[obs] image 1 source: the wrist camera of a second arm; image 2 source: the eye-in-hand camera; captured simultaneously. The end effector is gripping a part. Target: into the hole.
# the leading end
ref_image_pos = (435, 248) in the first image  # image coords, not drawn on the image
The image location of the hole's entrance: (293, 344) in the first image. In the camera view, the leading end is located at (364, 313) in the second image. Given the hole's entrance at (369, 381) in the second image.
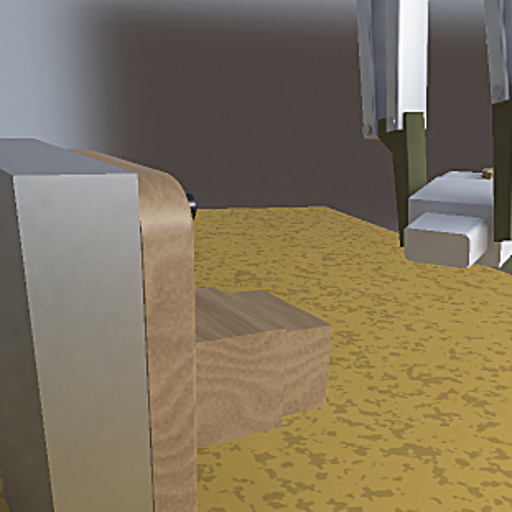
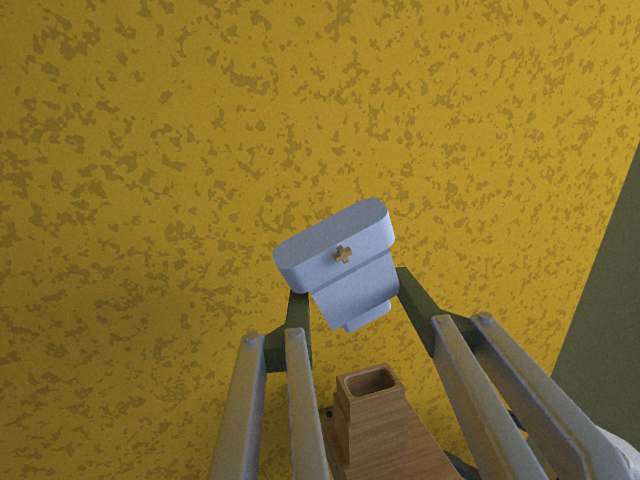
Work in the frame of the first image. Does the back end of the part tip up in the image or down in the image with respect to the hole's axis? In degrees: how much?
20.3 degrees up

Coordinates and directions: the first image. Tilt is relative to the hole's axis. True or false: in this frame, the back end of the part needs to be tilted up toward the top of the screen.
False

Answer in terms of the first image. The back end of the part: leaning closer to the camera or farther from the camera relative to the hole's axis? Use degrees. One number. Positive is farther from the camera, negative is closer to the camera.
+16.7

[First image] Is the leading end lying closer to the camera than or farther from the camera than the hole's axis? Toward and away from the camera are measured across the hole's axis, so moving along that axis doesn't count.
farther

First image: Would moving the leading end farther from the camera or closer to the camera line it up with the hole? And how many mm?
4.9 mm closer

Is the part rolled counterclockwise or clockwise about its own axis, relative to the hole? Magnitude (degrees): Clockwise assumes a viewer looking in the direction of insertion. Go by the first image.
0.1 degrees clockwise

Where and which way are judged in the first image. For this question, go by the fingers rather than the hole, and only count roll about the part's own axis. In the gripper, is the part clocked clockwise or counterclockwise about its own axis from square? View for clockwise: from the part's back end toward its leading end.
counterclockwise
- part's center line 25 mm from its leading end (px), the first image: (463, 223)
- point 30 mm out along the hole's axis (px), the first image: (370, 331)
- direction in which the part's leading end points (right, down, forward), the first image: [-0.57, 0.52, -0.63]
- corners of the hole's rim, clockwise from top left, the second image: (343, 378), (384, 366), (396, 384), (353, 397)
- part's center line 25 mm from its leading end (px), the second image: (351, 282)
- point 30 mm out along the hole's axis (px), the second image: (369, 343)
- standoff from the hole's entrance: 68.0 mm
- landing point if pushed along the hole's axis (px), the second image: (365, 413)
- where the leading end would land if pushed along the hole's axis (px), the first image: (273, 264)

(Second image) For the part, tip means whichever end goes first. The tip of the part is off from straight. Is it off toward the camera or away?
away
